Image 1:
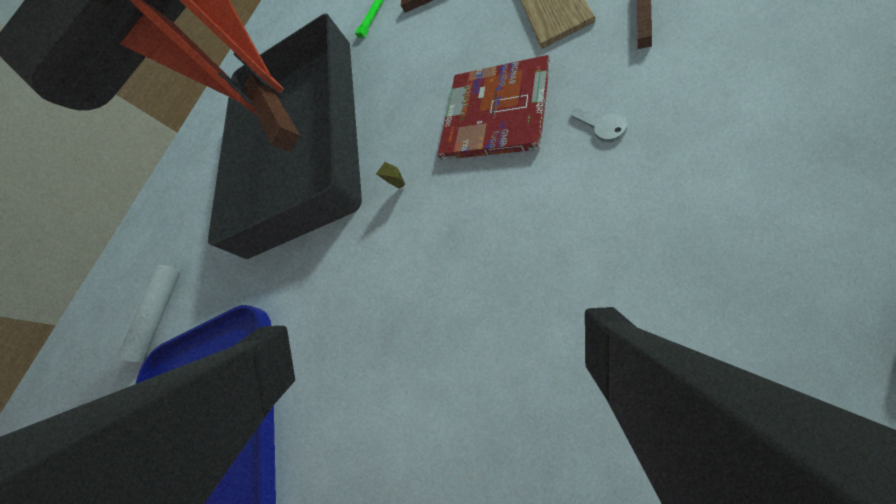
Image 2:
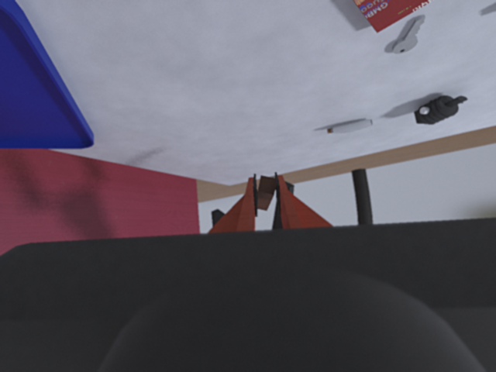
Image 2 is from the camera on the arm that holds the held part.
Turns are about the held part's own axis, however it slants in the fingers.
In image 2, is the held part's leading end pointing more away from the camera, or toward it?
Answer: away
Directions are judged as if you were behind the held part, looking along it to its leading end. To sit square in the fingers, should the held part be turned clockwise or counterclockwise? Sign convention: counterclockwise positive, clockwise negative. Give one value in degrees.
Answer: 14.9
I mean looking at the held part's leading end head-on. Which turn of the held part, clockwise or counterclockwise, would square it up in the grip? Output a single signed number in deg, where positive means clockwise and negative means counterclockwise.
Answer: 14.9
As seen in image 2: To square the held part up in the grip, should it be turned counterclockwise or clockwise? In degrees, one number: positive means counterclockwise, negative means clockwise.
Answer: 14.9
